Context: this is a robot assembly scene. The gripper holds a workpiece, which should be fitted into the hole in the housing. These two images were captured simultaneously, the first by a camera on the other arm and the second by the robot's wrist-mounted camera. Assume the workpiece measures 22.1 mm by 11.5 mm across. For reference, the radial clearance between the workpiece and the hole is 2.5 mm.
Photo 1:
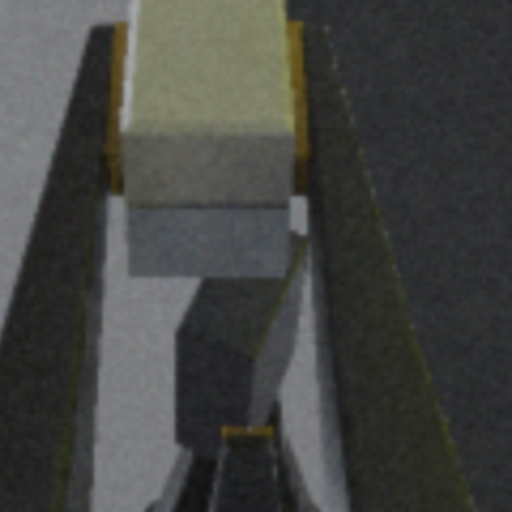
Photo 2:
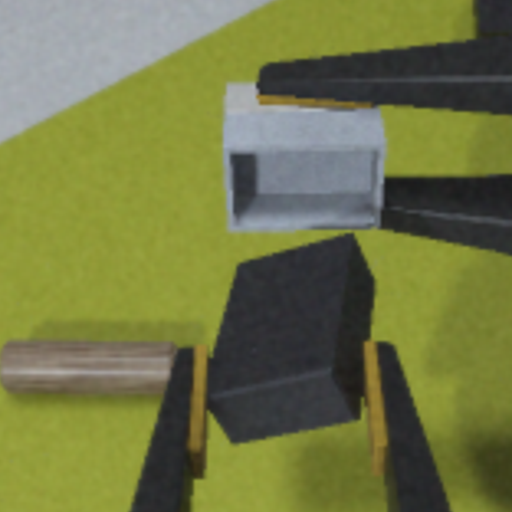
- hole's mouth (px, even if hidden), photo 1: [207, 190]
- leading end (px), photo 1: [245, 281]
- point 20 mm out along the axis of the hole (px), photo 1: [207, 292]
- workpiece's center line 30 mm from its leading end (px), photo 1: [237, 385]
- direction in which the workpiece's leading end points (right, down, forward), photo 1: [0.02, -0.67, -0.74]
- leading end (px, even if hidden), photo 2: [307, 270]
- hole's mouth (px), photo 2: [304, 189]
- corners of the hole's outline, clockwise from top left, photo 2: [229, 152], [378, 149], [374, 223], [234, 226]
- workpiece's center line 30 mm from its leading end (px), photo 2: [283, 389]
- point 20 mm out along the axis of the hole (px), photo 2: [307, 256]
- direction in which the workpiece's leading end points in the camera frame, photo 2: [0.14, -0.69, 0.71]
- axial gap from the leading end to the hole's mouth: 17.6 mm
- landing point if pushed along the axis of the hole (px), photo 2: [304, 212]
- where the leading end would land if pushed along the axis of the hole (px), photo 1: [247, 190]

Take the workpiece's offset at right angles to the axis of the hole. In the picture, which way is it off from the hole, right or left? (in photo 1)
right

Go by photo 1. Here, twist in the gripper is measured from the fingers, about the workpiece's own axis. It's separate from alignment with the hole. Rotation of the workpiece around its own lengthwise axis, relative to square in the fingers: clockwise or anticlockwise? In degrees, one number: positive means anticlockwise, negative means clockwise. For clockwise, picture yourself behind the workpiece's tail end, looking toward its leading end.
23

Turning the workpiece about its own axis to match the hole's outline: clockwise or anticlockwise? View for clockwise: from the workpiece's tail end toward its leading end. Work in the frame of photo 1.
clockwise

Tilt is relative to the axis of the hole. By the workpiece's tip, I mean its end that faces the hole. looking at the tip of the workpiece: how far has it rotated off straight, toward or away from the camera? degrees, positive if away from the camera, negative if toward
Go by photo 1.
-9°

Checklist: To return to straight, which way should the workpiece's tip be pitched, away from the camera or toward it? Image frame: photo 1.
The tip should be pitched 9° away from the camera.

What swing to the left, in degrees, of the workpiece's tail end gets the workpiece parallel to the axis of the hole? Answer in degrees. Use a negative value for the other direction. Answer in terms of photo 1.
-1

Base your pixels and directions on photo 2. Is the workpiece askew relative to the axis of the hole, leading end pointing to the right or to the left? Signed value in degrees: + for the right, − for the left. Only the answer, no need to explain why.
9

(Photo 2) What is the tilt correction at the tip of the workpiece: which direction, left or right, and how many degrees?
Left, 9°
